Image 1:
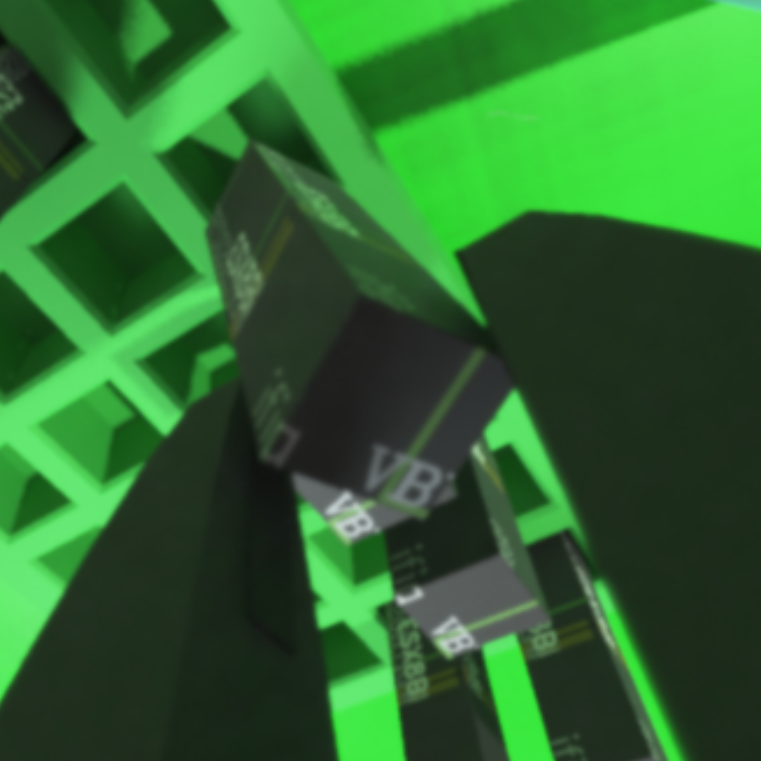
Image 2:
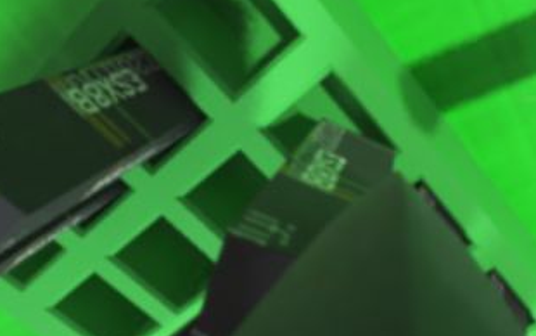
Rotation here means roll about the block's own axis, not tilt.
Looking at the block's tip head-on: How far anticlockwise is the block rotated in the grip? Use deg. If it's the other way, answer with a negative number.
-27
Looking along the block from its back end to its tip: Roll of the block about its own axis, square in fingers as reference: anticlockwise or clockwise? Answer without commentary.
anticlockwise
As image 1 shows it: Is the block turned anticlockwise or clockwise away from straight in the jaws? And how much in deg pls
anticlockwise, 27°
